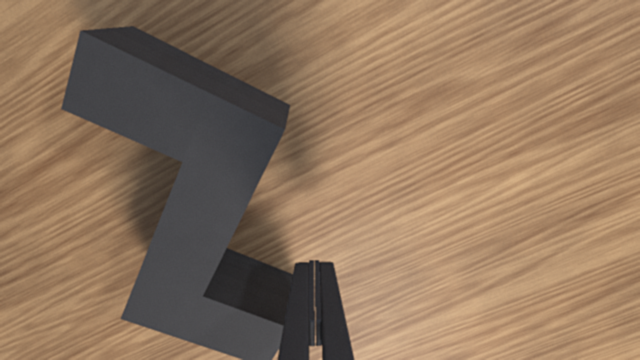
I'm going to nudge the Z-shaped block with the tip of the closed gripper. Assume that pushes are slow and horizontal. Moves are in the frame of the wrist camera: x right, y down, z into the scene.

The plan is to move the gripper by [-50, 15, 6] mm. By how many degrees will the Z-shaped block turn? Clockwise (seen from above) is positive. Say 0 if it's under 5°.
20

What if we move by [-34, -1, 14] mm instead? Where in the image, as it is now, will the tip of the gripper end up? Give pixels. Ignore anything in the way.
[234, 260]

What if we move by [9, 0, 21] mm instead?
[335, 259]

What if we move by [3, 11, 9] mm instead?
[322, 291]

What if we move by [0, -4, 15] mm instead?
[314, 253]
